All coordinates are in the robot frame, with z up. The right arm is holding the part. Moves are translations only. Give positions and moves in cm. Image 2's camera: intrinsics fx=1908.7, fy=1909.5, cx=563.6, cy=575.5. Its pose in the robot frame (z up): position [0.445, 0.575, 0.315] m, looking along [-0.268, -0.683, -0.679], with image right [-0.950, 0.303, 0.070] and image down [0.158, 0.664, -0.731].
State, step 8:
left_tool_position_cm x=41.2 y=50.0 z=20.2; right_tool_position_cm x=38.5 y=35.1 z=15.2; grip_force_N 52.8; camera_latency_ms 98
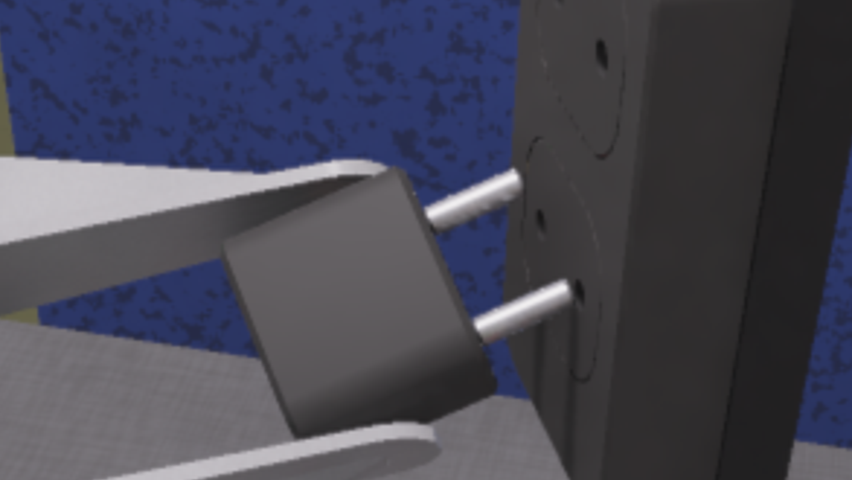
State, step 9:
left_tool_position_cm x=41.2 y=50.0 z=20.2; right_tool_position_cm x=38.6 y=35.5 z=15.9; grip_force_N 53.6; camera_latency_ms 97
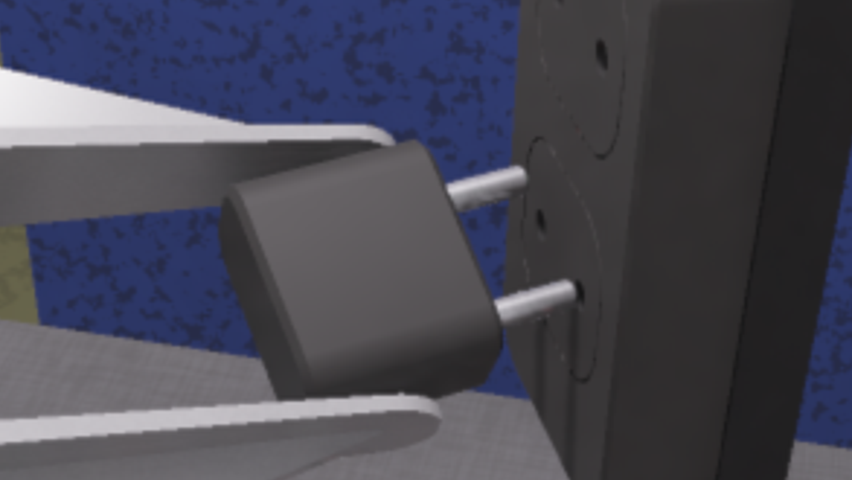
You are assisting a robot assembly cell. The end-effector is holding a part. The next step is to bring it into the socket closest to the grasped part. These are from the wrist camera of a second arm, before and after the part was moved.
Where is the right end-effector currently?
x=38.6 y=35.5 z=15.9

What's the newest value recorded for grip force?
53.6 N

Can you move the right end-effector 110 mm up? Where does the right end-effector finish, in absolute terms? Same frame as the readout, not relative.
x=38.6 y=35.5 z=26.9

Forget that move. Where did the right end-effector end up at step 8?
x=38.5 y=35.1 z=15.2
